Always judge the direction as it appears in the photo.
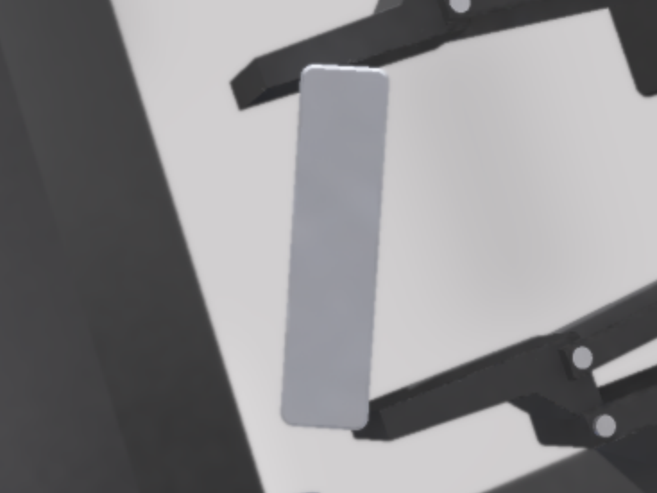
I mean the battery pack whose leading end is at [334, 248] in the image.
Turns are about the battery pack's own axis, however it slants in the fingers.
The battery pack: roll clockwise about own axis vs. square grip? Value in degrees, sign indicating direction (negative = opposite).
22.9
